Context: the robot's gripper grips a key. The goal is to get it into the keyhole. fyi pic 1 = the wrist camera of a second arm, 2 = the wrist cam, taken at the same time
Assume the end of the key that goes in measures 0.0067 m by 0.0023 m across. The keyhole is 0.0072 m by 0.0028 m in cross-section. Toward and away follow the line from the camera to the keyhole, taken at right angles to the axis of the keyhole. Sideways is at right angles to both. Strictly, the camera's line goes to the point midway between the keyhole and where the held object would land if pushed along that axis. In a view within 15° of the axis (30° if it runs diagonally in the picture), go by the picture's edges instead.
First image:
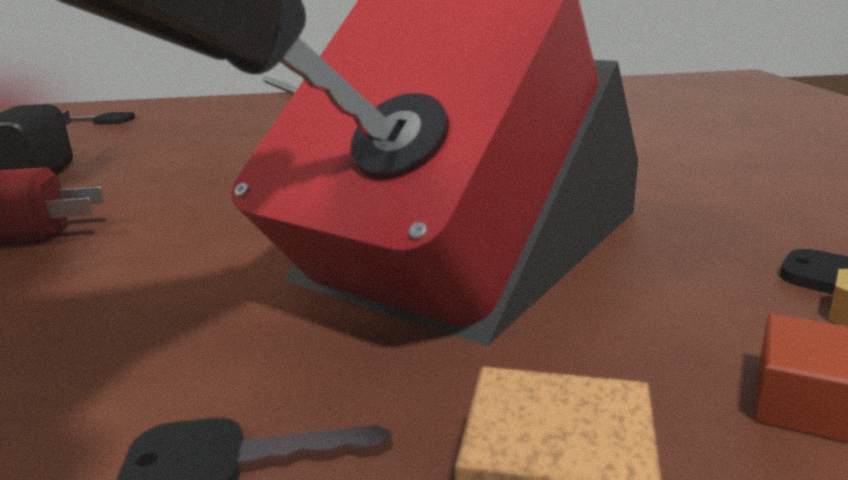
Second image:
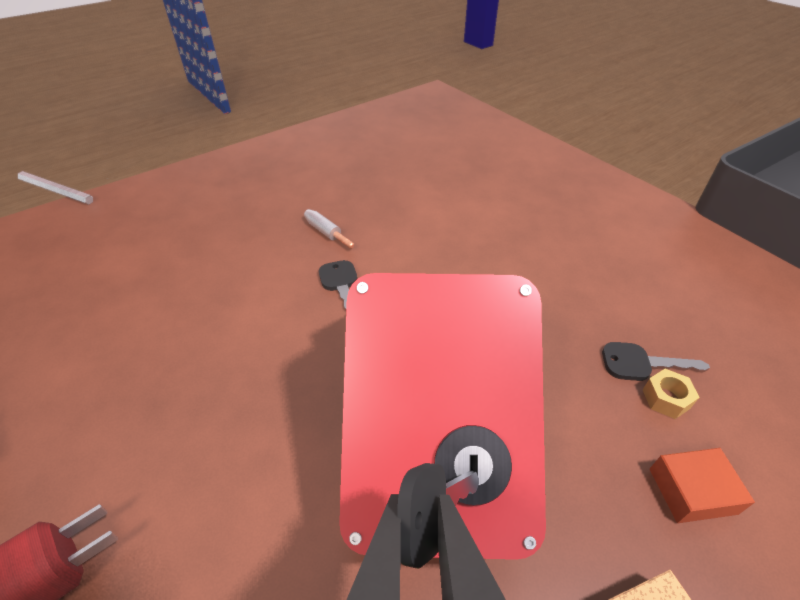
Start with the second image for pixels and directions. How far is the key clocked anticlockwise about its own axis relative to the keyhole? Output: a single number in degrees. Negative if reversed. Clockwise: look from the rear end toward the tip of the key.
0
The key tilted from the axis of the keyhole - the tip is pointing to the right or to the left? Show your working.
Tip at (475, 480)
50 mm back along its center line: (407, 522)
If it were straight, that would be at (506, 535)
The difference has a component of 96.6 px to the left
At about 4.42 px/mm, that's 96.6 / 4.42 = 21.9 mm
Its rear end leans asin(21.9 / 50) = 26° that way, so its tip points to the right
Final answer: Right
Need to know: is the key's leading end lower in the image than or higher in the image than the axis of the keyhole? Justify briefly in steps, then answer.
Tip at (475, 480), keyhole at (473, 465)
Gap along the axis ≈ 2.5 mm
Pushed straight in, it lands at (474, 478)
Its miss has a component of 13.3 px toward the bottom of the picture
Scale that way ≈ 3.15 px/mm
Offset = 13.3 / 3.15 = 4.2 mm
Final answer: Lower
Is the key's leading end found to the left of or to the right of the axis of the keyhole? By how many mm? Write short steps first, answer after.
Tip at (475, 480), keyhole at (473, 465)
Gap along the axis ≈ 2.5 mm
Pushed straight in, it lands at (474, 478)
Its miss has a component of 0.5 px to the right
Scale that way ≈ 3.04 px/mm
Offset = 0.5 / 3.04 = 0.2 mm
Final answer: Right, 0.2 mm
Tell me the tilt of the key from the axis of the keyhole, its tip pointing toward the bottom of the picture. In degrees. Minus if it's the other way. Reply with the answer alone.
1
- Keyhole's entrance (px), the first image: (396, 130)
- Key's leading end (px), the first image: (385, 137)
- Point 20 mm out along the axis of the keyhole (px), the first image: (360, 71)
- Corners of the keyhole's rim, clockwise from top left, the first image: (398, 118), (407, 120), (394, 142), (385, 141)
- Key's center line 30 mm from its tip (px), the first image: (288, 49)
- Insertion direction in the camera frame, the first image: [0.37, 0.53, 0.76]
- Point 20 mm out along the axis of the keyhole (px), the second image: (482, 480)
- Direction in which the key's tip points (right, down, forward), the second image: [0.45, 0.14, 0.88]
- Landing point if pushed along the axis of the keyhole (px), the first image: (389, 143)
